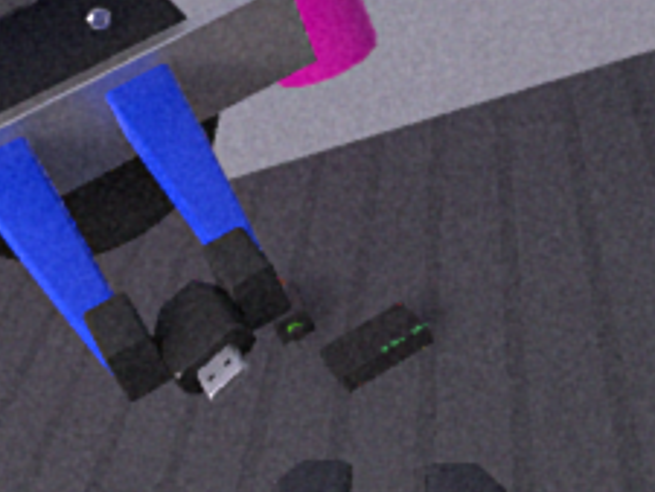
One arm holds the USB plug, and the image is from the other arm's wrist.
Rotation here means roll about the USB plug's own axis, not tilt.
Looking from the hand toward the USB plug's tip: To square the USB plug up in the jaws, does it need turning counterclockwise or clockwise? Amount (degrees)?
16 deg counterclockwise
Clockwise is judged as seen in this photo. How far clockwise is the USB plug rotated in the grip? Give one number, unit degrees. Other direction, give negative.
-16
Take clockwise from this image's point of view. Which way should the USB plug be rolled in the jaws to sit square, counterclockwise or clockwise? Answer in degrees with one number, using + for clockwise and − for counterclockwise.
16
